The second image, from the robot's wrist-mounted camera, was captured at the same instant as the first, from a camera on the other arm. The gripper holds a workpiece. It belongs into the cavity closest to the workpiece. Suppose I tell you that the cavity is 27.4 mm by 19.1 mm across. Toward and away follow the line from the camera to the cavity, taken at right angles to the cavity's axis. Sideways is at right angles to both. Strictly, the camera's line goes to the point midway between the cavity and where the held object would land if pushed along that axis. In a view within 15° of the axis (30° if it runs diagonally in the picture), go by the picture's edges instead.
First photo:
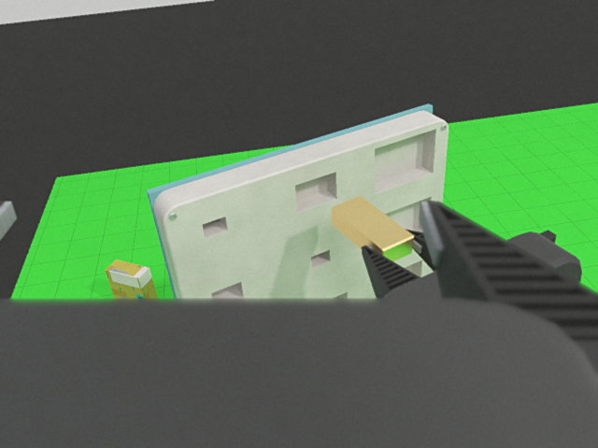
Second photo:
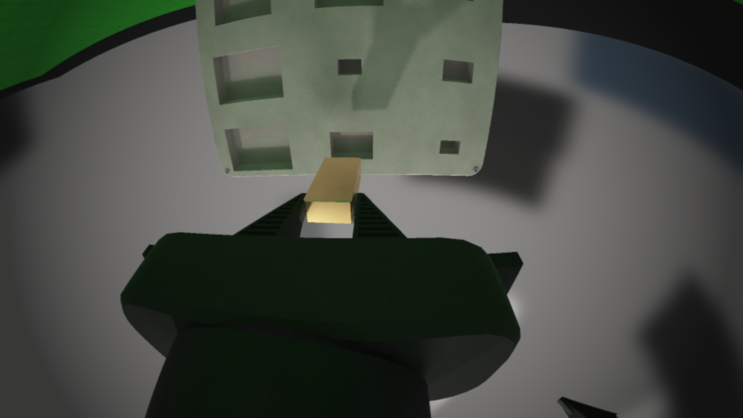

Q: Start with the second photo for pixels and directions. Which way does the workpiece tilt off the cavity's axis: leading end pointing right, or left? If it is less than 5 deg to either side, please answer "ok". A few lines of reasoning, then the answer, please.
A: Leading end at (343, 166)
30 mm back along its center line: (334, 193)
If it were straight, that would be at (337, 195)
The difference has a component of 3.5 px left
At about 2.19 px/mm, that's 3.5 / 2.19 = 1.6 mm
Its tail end leans asin(1.6 / 30) = 3° that way, so its leading end points right
=> ok
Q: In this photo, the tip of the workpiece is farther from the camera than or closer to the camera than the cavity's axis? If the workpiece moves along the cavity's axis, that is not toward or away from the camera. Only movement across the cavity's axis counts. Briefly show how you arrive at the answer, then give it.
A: The second photo: leading end at (343, 166), cavity at (351, 145)
The first photo: leading end at (345, 209), cavity at (316, 192)
Let g be the gap along the axis, d the offset away from the second photo's camera, and s the offset to the right in the second photo
s ≈ -2.6 mm
In the second photo it looks 12.1 mm out along the axis: 0.37 g + 0.93 d + 0.02 s = 12.1
In the first photo it looks 18.1 mm out along the axis: 0.66 g - 0.49 d - 0.57 s = 18.1
Solving: g = 26.9 mm, d = 2.4 mm
=> Farther
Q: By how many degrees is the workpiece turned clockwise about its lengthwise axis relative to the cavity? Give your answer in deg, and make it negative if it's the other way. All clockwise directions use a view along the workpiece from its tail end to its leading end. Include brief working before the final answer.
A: Across its leading end, its midline runs from (327, 166) to (359, 166)
Matched to the cavity, that would run from (327, 166) to (359, 166)
So it's rolled about 0°
=> 0
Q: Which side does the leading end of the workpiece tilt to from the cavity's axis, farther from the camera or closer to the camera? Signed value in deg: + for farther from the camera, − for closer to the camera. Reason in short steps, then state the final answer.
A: If it were straight, the workpiece would be seen about 26° from end-on
It's seen about 25° from end-on
Its tail end leans 26 - 25 = 1° closer to the camera, so its leading end points farther from the camera
=> 1
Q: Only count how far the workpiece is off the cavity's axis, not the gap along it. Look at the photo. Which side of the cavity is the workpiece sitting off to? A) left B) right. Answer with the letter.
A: A
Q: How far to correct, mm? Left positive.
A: -2.6 mm
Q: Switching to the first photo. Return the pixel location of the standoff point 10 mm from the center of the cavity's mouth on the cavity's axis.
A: (325, 199)
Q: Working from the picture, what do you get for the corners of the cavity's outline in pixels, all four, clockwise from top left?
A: (295, 185), (336, 171), (337, 199), (297, 213)
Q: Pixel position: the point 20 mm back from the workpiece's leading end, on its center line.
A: (367, 226)
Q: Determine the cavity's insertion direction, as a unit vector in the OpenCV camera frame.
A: [-0.47, -0.47, 0.74]
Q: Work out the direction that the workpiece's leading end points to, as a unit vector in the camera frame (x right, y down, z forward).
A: [-0.52, -0.48, 0.71]
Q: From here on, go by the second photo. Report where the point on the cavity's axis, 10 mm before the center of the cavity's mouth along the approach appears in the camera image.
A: (350, 151)
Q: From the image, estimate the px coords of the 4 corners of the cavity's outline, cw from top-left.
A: (329, 132), (373, 131), (373, 159), (331, 159)
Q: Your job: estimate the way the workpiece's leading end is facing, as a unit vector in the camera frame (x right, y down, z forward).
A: [0.05, -0.53, 0.85]
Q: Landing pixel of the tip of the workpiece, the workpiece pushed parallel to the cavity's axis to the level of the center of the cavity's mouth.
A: (347, 148)
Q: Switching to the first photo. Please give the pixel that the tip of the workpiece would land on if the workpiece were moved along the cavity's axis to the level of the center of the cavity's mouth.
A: (321, 188)
